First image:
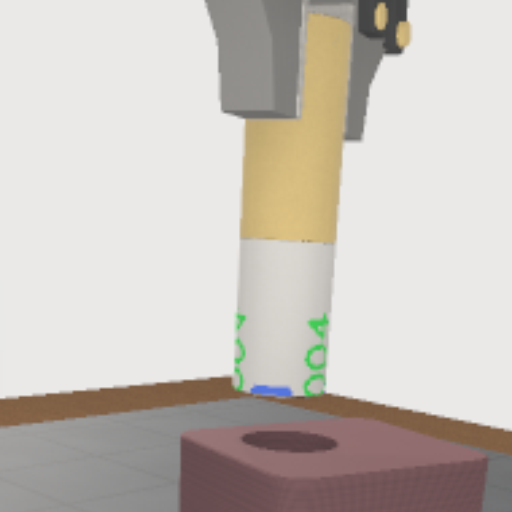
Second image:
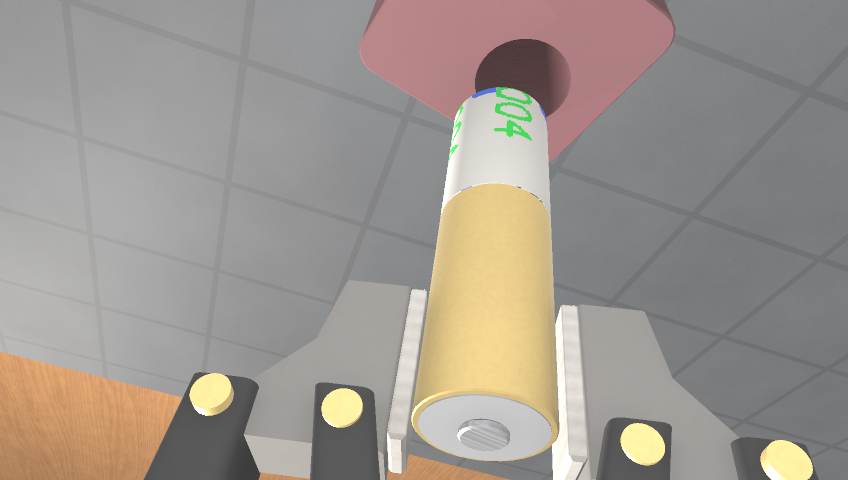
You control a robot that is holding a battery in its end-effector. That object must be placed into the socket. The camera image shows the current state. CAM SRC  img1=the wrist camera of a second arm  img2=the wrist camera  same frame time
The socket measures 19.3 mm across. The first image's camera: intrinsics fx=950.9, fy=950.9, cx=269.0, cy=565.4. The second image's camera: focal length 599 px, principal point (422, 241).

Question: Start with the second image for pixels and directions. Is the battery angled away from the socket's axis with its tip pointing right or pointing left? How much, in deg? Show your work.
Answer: Tip at (500, 126)
50 mm back along its center line: (489, 331)
If it were straight, that would be at (495, 330)
The difference has a component of 6.6 px left
At about 7.14 px/mm, that's 6.6 / 7.14 = 0.9 mm
Its tail end leans asin(0.9 / 50) = 1° that way, so its tip points right
So: 1° right
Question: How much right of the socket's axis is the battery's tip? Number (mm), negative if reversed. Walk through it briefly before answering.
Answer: Tip at (500, 126), socket at (522, 83)
Gap along the axis ≈ 8.8 mm
Pushed straight in, it lands at (500, 102)
Its miss has a component of 22.0 px left
Scale that way ≈ 4.91 px/mm
Offset = 22.0 / 4.91 = 4.5 mm
So: -4.5
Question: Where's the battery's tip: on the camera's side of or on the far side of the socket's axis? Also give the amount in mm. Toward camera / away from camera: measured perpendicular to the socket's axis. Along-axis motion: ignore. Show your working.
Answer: The second image: tip at (500, 126), socket at (522, 83)
The first image: tip at (278, 390), socket at (289, 440)
Let g be the gap along the axis, d the offset away from the second image's camera, and s the offset to the right in the second image
s ≈ -4.5 mm
In the second image it looks 8.0 mm out along the axis: 0.51 g + 0.86 d + 0.03 s = 8.0
In the first image it looks 9.8 mm out along the axis: 0.98 g + 0.06 d - 0.2 s = 9.8
Solving: g = 8.8 mm, d = 4.2 mm
So: 4.2 mm to the far side
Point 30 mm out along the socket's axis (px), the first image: (299, 282)
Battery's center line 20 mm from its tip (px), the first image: (285, 286)
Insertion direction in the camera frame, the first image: [-0.06, 0.94, 0.34]
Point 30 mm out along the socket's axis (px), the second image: (524, 176)
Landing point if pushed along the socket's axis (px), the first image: (276, 434)
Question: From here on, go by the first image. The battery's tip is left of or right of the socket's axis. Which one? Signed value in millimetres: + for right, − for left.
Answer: -2.7
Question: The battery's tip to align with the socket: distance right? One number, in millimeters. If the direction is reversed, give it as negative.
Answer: +2.7
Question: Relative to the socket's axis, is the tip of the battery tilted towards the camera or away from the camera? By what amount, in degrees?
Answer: 1° towards
